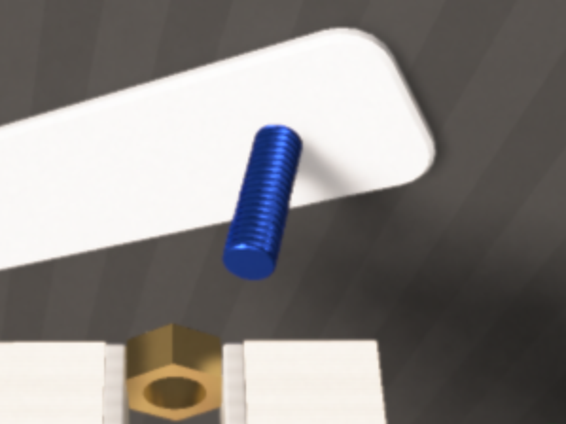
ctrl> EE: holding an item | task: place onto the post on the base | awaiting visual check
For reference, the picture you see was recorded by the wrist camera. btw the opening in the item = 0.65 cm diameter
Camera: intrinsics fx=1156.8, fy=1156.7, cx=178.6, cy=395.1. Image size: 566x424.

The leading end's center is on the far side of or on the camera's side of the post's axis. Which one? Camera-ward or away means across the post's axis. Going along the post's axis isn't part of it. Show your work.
Leading end at (174, 351), post at (248, 264)
Gap along the axis ≈ 11.5 mm
Pushed straight on, it lands at (197, 265)
Its miss has a component of 14.1 px away from the camera
Scale that way ≈ 5.64 px/mm
Offset = 14.1 / 5.64 = 2.5 mm
Final answer: Far side
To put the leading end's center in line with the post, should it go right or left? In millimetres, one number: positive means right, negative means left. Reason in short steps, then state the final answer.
Leading end at (174, 351), post at (248, 264)
Gap along the axis ≈ 11.5 mm
Pushed straight on, it lands at (197, 265)
Its miss has a component of 48.5 px left
Scale that way ≈ 9.25 px/mm
Offset = 48.5 / 9.25 = 5.2 mm
Final answer: 5.2
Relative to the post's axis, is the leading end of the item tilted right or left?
Left
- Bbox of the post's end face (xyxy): [222, 246, 274, 281]
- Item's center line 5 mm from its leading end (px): (174, 392)
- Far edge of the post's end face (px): (243, 279)
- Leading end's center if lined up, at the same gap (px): (227, 351)
